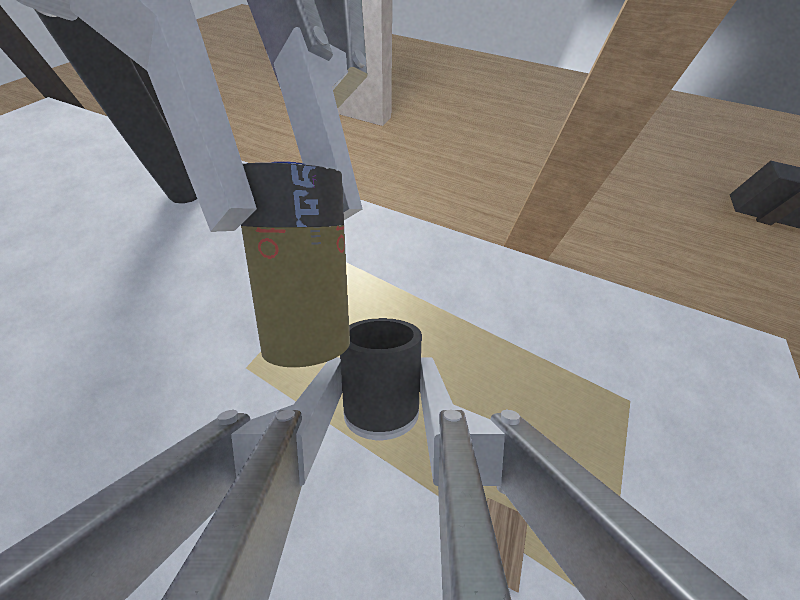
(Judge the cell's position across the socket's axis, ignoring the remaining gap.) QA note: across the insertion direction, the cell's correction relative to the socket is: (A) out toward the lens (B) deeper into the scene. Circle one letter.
B

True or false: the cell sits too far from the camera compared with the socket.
False

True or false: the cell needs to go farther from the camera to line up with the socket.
True

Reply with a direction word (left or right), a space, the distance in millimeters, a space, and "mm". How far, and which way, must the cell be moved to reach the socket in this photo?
right 25.5 mm

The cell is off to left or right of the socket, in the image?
Left

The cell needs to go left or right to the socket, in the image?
Right
